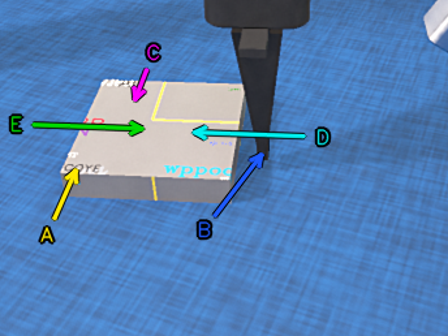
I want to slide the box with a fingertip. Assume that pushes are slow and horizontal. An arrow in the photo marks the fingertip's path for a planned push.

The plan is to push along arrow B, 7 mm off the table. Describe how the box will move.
It slides, and turns counterclockwise by about 30° (seen from above).
